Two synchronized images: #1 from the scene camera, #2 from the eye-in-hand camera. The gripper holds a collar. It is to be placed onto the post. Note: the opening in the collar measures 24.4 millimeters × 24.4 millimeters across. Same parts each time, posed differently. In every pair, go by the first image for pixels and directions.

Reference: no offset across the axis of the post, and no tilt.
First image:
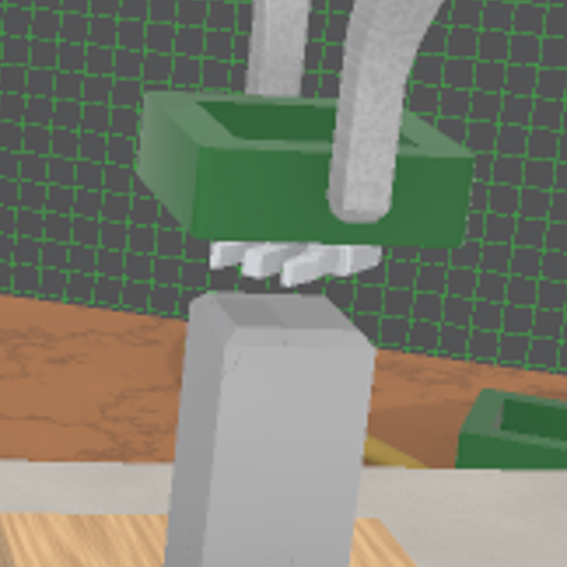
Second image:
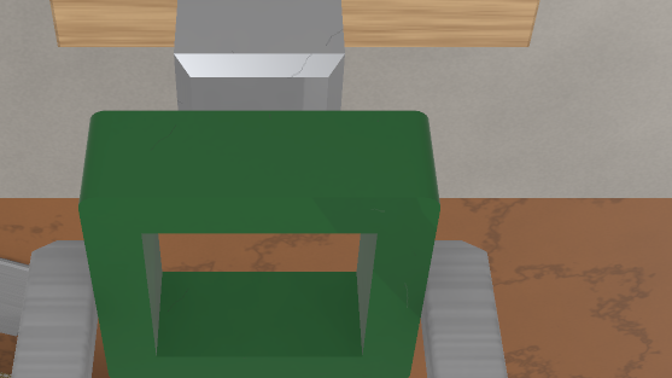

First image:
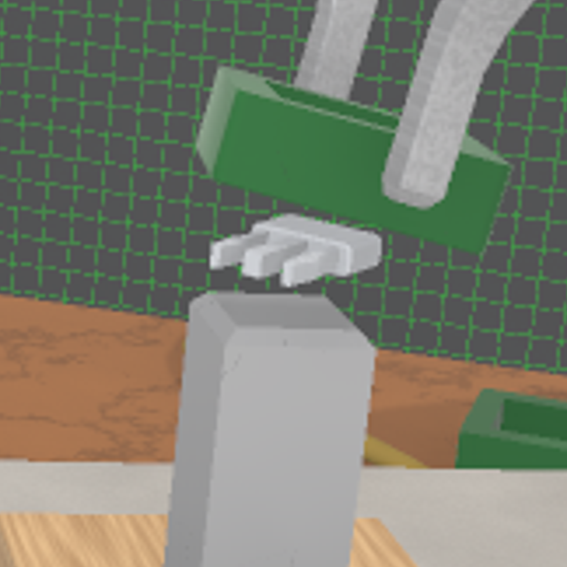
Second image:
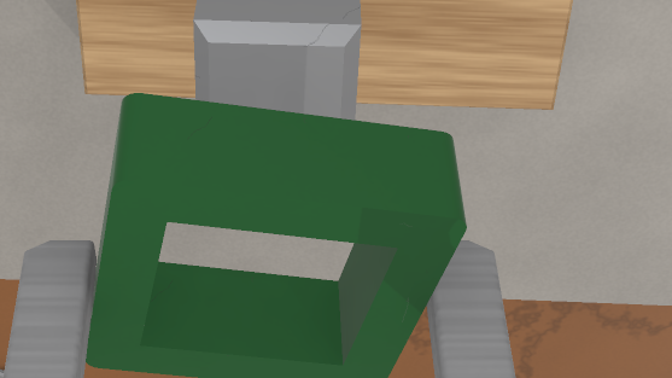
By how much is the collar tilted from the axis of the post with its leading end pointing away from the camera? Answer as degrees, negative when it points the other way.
-6
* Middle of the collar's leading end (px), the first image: [332, 198]
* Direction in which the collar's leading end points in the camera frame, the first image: [-0.27, 0.94, 0.21]

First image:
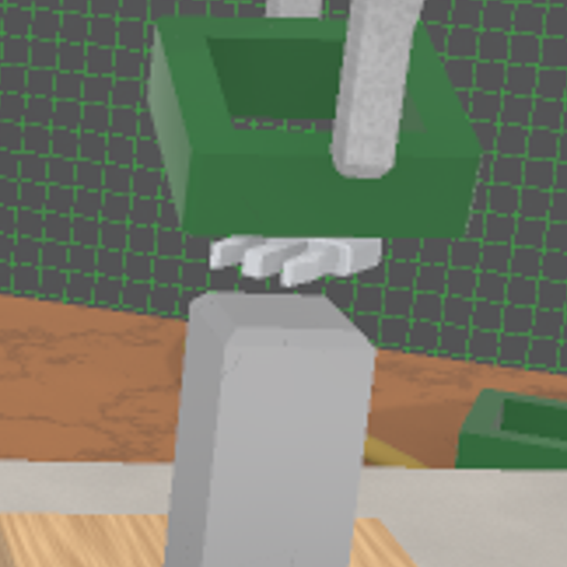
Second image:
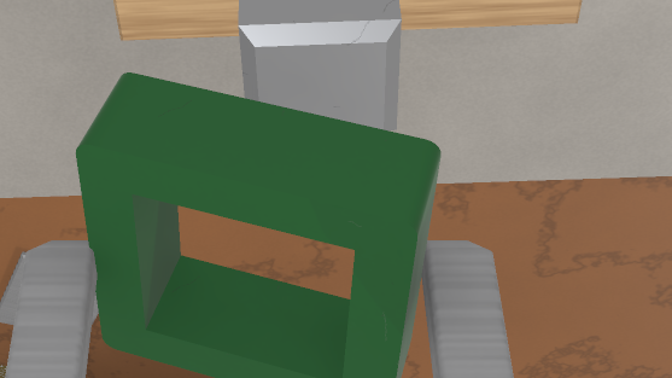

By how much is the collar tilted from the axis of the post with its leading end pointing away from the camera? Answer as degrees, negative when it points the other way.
18

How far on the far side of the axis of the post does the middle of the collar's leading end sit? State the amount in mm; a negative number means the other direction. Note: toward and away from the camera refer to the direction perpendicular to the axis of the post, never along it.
-7
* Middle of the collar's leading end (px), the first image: [300, 164]
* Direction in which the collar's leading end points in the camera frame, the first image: [-0.06, 0.81, 0.58]

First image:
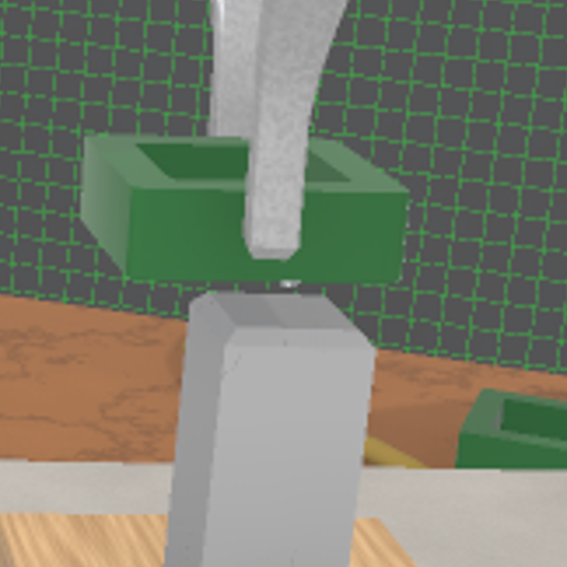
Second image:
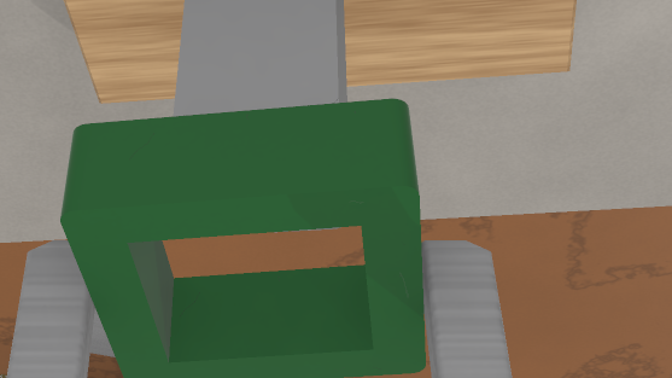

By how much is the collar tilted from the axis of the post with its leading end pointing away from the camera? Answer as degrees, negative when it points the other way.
-1

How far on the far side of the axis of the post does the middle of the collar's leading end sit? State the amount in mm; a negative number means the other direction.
-2
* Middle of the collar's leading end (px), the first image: [233, 249]
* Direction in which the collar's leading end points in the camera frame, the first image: [-0.05, 0.96, 0.28]
